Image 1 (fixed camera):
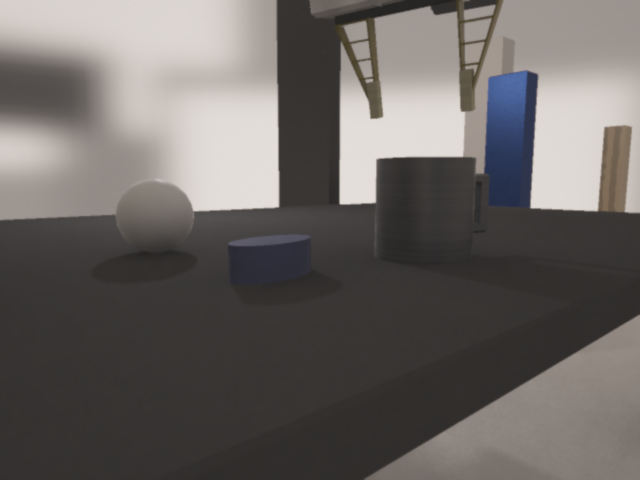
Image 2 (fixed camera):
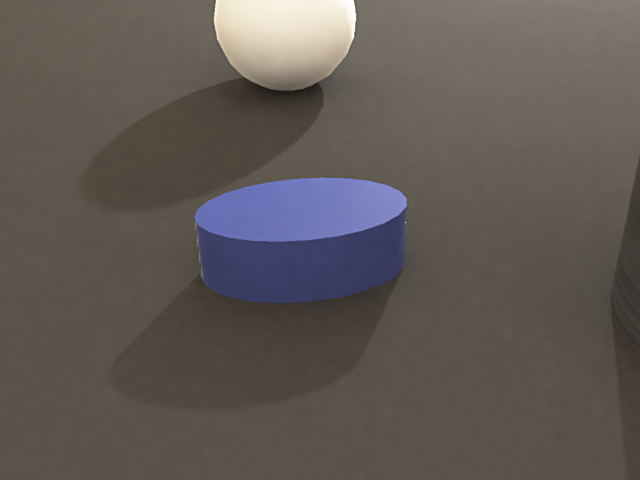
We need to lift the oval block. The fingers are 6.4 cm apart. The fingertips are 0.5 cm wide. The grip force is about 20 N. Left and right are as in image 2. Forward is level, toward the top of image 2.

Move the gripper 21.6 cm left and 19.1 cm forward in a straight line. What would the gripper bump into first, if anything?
Nothing
